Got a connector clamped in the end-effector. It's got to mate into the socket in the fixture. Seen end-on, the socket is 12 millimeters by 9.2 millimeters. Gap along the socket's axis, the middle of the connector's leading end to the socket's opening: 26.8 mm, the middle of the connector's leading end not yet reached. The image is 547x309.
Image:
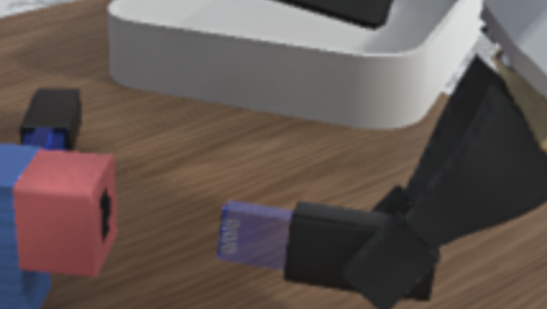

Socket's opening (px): (104, 215)
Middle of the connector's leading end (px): (222, 229)
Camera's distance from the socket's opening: 25.1 cm
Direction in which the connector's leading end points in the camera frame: [-0.97, -0.14, 0.21]
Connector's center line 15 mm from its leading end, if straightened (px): (290, 234)
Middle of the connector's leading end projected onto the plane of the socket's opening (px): (103, 219)
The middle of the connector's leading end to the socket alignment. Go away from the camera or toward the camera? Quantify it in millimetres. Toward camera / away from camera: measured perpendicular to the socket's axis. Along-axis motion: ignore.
Hard to tell from this view: somewhere between 3.0 mm toward and 8.0 mm away. I'd look again from closer, or from another side.
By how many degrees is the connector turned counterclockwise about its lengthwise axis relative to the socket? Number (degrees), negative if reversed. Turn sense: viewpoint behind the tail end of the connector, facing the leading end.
-10
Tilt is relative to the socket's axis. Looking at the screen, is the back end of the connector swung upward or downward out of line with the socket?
downward
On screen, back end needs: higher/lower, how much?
Higher, 5°
